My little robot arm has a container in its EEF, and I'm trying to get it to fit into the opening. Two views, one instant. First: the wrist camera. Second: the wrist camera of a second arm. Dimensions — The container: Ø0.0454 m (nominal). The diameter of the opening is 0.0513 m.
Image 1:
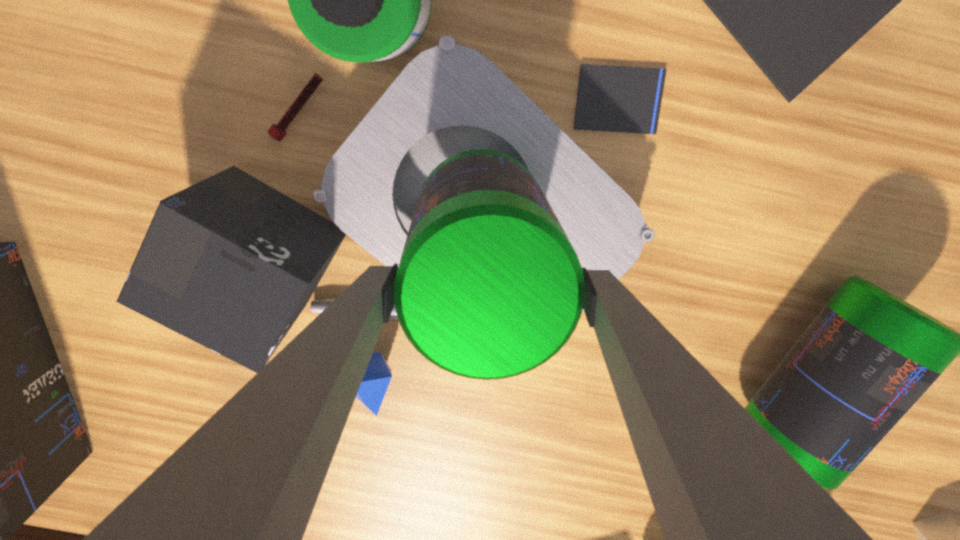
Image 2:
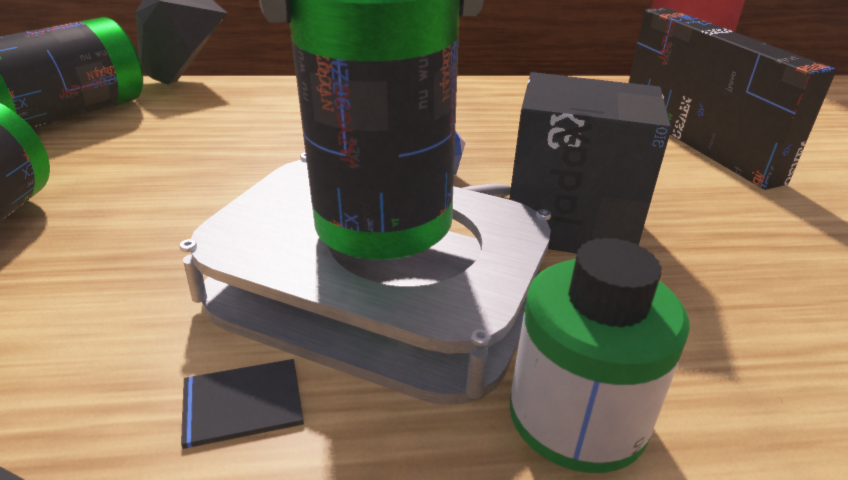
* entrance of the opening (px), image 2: (405, 237)
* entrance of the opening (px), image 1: (462, 197)
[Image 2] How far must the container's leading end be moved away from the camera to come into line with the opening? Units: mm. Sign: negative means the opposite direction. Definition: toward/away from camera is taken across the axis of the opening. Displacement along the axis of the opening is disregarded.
-2
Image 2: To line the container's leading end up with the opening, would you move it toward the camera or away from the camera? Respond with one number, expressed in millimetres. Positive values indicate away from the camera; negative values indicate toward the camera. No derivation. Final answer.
-2
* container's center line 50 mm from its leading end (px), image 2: (377, 76)
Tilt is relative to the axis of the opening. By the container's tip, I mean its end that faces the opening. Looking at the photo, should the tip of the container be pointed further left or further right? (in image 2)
It should be pointed further left.
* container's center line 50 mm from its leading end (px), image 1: (485, 259)
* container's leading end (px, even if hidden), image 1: (480, 212)
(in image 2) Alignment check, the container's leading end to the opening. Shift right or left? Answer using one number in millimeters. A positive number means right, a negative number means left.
7
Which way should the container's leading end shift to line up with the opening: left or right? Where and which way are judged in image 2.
right
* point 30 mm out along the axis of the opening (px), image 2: (407, 156)
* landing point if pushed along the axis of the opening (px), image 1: (480, 208)
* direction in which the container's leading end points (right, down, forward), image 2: [-0.01, 0.82, 0.57]
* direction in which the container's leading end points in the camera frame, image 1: [-0.03, -0.36, 0.93]
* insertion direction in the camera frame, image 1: [0.01, -0.36, 0.93]
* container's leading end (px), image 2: (383, 222)
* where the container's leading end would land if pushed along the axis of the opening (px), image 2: (383, 233)
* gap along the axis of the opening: 4 mm
